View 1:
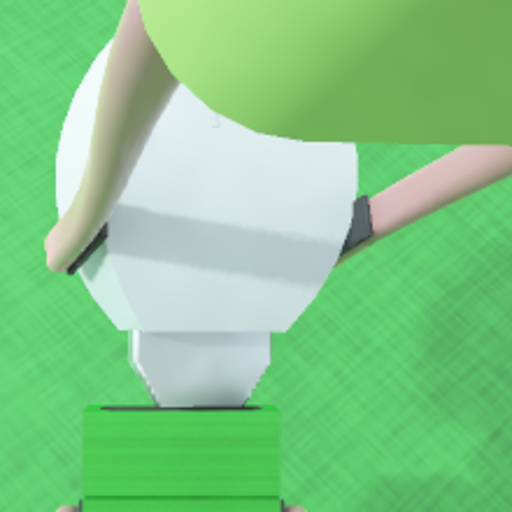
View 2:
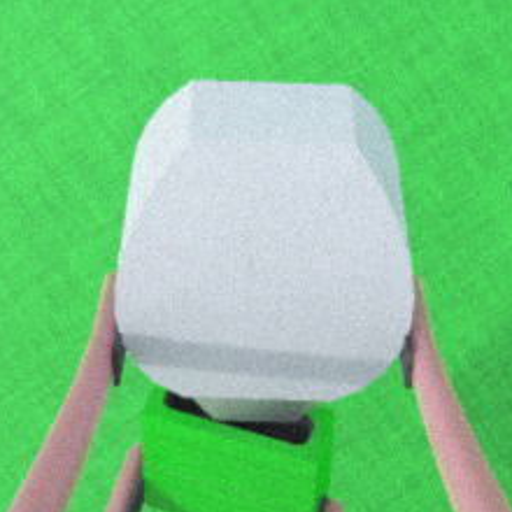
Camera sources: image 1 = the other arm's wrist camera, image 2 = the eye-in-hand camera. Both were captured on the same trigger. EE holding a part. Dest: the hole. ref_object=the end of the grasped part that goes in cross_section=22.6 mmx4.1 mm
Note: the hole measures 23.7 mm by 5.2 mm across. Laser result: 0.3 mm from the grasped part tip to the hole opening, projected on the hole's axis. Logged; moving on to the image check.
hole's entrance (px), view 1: (181, 408)
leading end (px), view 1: (200, 406)
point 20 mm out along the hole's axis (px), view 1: (181, 276)
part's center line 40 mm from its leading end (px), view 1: (202, 145)
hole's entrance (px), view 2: (238, 411)
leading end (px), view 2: (255, 414)
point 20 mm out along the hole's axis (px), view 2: (239, 323)
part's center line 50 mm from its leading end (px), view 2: (268, 167)
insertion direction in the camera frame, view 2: [-0.02, 0.84, 0.54]
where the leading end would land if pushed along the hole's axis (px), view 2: (255, 416)
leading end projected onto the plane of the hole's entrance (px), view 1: (200, 408)

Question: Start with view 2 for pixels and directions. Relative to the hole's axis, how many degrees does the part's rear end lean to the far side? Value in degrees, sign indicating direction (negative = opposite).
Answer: 2

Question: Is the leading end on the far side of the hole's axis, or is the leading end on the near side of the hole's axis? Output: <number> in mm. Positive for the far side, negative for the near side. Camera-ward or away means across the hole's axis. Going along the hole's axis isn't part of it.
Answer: -0.8

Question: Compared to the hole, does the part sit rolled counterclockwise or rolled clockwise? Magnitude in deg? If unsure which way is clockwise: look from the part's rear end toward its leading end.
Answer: counterclockwise, 18°

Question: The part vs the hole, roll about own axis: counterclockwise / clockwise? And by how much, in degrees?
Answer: counterclockwise, 18°

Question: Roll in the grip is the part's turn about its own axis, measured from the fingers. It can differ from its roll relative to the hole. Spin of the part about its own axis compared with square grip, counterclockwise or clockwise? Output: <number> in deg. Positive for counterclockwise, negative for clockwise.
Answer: 0

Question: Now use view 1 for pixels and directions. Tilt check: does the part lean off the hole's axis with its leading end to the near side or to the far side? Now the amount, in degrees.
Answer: near side, 2°
